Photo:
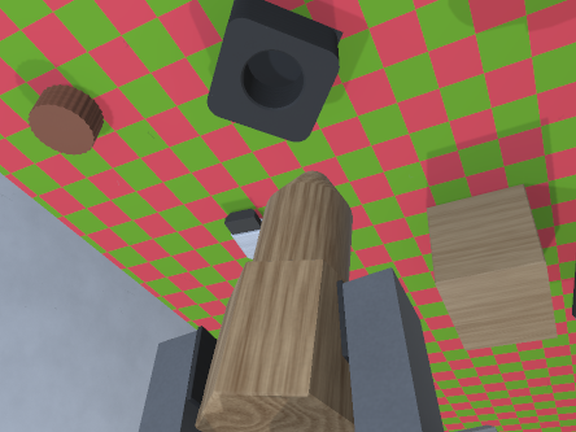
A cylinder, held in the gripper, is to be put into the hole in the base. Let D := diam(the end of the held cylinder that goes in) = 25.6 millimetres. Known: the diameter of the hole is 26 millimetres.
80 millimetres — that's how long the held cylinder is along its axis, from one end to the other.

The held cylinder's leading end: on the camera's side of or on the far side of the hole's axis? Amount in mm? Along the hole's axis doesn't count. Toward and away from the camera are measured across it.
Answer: 7.0 mm to the camera's side
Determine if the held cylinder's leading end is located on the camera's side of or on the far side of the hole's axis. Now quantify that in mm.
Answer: 7.0 mm to the camera's side
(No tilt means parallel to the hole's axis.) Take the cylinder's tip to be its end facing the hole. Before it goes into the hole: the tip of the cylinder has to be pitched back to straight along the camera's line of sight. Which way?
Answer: Away from the lens
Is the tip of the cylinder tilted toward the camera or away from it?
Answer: toward
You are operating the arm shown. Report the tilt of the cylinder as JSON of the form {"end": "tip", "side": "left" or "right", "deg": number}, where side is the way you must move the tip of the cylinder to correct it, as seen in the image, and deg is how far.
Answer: {"end": "tip", "side": "left", "deg": 5}
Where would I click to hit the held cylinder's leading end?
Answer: (313, 184)
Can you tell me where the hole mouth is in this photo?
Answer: (273, 81)
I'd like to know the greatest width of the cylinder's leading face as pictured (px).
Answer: 33
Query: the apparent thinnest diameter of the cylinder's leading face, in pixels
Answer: 26
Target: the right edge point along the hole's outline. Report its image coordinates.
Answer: (303, 84)
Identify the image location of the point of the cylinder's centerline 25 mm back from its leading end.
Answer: (304, 241)
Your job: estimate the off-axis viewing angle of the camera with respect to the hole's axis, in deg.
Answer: 27
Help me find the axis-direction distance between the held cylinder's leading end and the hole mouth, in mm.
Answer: 78.0
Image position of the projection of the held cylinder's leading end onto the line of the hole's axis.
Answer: (258, 197)
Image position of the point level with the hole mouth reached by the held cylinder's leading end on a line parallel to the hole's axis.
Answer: (313, 69)
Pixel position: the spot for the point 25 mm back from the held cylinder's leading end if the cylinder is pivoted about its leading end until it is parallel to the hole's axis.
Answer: (313, 240)
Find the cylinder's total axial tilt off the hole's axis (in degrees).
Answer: 5
